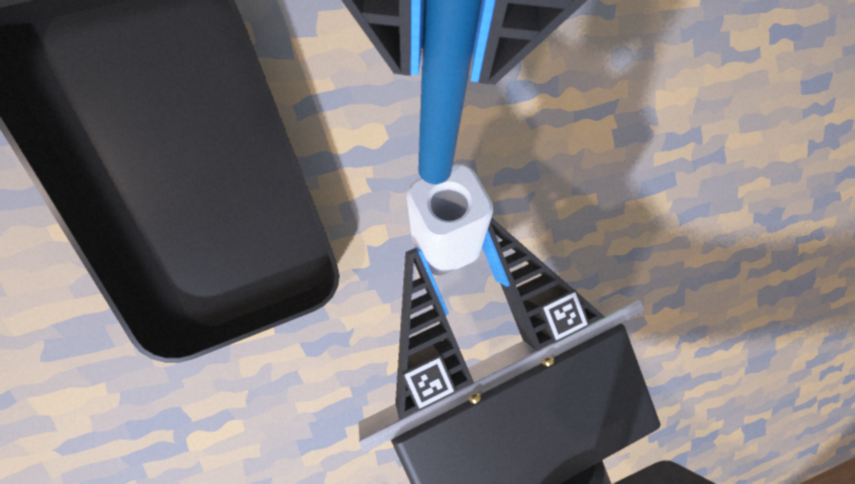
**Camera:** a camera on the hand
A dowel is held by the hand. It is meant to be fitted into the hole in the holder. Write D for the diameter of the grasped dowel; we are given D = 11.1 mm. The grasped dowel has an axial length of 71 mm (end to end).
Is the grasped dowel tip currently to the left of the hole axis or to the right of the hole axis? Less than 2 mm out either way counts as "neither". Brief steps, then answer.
Leading end at (434, 170), hole at (449, 202)
Gap along the axis ≈ 9.0 mm
Pushed straight in, it lands at (434, 183)
Its miss has a component of 15.4 px to the left
Scale that way ≈ 2.9 px/mm
Offset = 15.4 / 2.9 = 5.3 mm
So: Left
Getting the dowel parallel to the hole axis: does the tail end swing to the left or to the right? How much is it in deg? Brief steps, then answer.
Leading end at (434, 170)
50 mm back along its center line: (446, 55)
If it were straight, that would be at (435, 57)
The difference has a component of 11.1 px to the right
At about 4.5 px/mm, that's 11.1 / 4.5 = 2.5 mm
Its tail end leans asin(2.5 / 50) = 3° that way, so its leading end points to the left
So: Left, 3 deg
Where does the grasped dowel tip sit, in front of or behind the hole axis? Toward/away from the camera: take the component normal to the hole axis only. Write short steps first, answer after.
Leading end at (434, 170), hole at (449, 202)
Gap along the axis ≈ 9.0 mm
Pushed straight in, it lands at (434, 183)
Its miss has a component of 18.2 px away from the viewer
Scale that way ≈ 2.61 px/mm
Offset = 18.2 / 2.61 = 7.0 mm
So: Behind
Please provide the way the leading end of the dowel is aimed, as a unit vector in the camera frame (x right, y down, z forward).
[-0.04, 0.36, 0.93]
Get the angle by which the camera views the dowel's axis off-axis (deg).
30 deg
